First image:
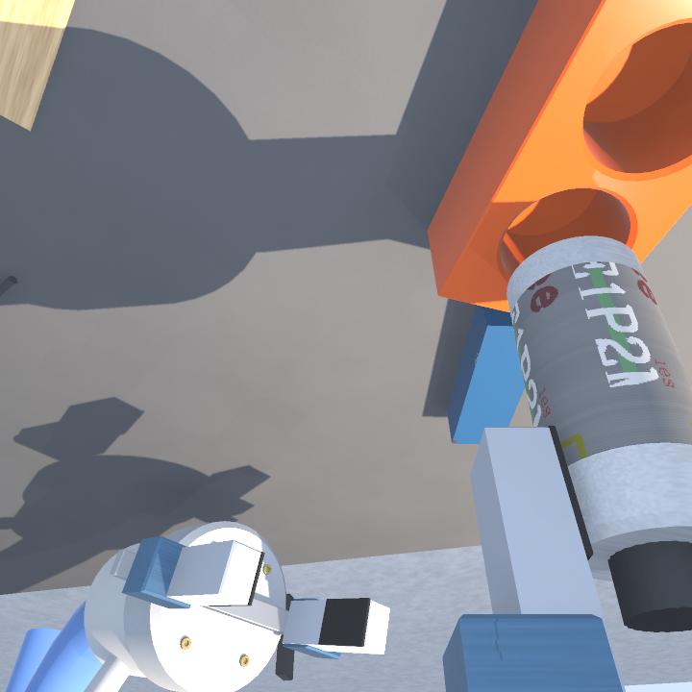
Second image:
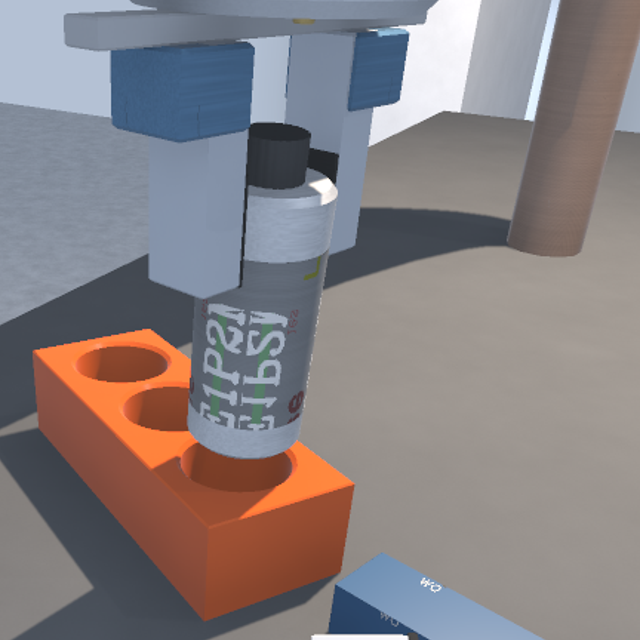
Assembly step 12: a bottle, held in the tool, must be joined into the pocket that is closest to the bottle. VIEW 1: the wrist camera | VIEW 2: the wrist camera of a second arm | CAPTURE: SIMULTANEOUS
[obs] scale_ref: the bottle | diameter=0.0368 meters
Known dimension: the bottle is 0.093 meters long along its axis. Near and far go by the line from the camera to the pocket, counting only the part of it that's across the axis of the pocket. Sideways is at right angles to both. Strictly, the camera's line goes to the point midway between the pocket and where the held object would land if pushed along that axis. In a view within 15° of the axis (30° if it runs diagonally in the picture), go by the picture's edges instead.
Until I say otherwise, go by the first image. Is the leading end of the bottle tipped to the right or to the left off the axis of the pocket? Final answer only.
Right
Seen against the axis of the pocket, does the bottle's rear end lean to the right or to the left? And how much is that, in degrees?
Left, 3°
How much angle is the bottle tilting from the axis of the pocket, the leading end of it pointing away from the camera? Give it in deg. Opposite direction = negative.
-2
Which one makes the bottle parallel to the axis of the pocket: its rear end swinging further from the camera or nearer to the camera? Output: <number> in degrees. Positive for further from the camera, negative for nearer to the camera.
-2
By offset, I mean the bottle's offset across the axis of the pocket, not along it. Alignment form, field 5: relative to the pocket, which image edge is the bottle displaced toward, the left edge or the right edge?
Left edge
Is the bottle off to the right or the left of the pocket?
It's off to the left.
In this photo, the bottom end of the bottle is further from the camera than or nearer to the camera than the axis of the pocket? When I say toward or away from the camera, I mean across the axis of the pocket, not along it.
Further
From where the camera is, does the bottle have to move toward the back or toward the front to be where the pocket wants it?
front
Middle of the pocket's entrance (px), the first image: x=565, y=246
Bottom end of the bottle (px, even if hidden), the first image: x=569, y=280
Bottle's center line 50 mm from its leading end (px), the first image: x=615, y=427
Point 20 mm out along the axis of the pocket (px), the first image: x=584, y=289
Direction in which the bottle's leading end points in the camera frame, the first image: [0.03, -0.77, 0.63]
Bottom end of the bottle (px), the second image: x=242, y=431
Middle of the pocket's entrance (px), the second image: x=236, y=459
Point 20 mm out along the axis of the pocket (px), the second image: x=239, y=406
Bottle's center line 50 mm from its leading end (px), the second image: x=258, y=286
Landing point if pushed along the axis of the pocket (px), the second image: x=240, y=463
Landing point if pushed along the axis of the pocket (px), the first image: x=559, y=253
